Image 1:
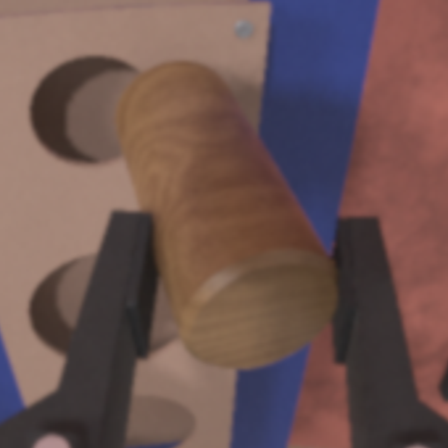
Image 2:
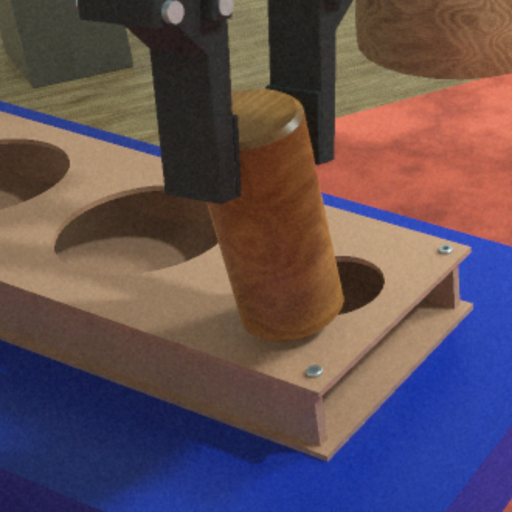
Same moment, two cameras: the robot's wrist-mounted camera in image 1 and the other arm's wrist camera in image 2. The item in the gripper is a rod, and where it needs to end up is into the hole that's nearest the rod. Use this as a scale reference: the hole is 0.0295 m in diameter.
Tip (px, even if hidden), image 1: [173, 111]
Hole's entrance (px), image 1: [93, 114]
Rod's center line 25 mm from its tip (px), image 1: [202, 177]
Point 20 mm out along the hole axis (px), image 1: [95, 165]
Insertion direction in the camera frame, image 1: [-0.22, -0.66, 0.72]
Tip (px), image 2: [293, 310]
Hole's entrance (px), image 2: [331, 284]
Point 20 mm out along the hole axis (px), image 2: [324, 225]
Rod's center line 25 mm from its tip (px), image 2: [275, 237]
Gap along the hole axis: 4 mm
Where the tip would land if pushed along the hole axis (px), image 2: [295, 320]
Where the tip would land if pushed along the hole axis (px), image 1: [171, 103]

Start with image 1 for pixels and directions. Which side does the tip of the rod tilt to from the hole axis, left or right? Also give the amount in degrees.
6° left

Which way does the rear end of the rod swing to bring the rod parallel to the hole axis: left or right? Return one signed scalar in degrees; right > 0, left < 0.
-6
